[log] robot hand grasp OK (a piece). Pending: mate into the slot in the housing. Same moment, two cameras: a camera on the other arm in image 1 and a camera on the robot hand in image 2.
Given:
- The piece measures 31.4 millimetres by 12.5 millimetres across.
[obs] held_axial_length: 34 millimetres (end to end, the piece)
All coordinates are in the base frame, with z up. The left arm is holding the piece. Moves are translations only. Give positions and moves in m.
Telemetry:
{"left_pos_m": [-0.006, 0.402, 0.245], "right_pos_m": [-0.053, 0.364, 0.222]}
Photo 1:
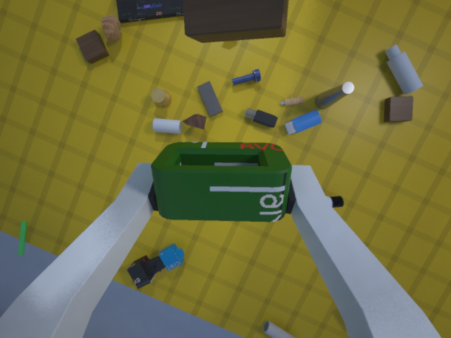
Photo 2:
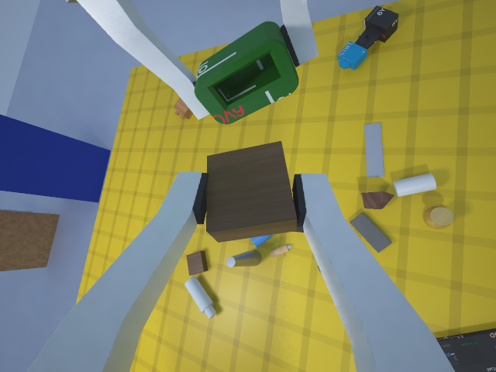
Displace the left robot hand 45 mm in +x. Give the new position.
[0.039, 0.402, 0.245]
